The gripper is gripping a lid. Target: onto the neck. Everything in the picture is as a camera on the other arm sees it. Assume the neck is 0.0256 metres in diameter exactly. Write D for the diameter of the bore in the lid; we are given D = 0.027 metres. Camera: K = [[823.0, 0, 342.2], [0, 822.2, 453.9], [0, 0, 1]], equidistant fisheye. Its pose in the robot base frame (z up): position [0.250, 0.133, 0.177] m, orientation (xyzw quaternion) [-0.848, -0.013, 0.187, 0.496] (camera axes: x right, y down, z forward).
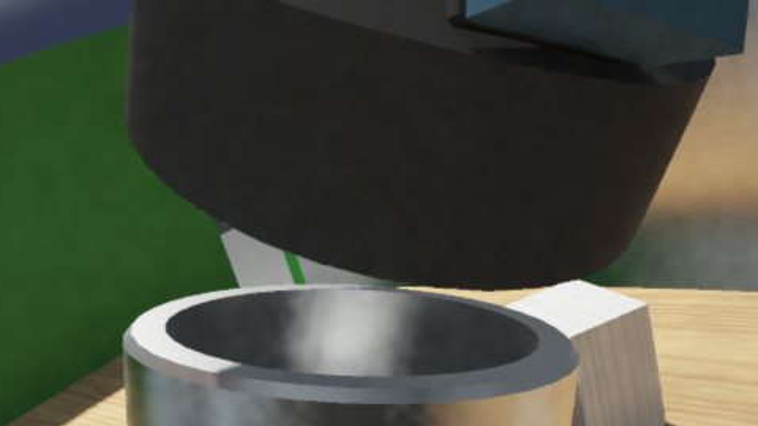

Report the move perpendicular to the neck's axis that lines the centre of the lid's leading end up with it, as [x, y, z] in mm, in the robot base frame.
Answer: [-0.4, -5.9, 1.2]
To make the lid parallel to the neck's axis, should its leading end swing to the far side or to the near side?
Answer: near side
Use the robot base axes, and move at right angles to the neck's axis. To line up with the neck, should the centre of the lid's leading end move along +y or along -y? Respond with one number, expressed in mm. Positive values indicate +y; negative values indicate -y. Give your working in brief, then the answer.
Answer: Move right ≈ -1.7 mm, along [0.93, 0.16, -0.33]
Move to the far side ≈ -5.8 mm, along [-0.21, 0.97, -0.10]
y: -1.7 × 0.16 + -5.8 × 0.97 = -5.9 mm
So: -5.9
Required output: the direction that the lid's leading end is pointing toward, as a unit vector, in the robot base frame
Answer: [-0.53, 0.26, -0.81]
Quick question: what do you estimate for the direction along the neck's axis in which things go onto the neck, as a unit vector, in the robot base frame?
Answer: [-0.31, -0.17, -0.94]
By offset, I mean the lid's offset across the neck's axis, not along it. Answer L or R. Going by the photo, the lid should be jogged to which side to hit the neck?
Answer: L
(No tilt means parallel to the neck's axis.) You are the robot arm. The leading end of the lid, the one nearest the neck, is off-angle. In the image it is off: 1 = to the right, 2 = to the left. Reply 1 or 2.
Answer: 2
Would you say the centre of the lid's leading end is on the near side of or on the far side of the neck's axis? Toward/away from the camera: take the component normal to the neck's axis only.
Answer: far side
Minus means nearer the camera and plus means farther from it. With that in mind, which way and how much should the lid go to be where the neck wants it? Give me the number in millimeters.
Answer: -5.8 mm
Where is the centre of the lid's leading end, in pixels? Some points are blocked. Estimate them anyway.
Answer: (390, 130)
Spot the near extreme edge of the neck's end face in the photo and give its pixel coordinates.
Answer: (344, 387)
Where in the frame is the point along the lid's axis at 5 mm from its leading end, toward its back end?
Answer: (409, 57)
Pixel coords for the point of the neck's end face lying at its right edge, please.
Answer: (566, 335)
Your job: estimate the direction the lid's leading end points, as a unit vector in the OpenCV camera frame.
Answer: [-0.19, 0.64, 0.75]
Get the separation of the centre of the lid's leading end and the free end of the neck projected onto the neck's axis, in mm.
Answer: 11.0 mm
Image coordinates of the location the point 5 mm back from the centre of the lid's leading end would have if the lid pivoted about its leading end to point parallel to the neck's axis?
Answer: (393, 50)
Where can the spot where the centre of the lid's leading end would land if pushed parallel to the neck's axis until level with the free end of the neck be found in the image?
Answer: (382, 304)
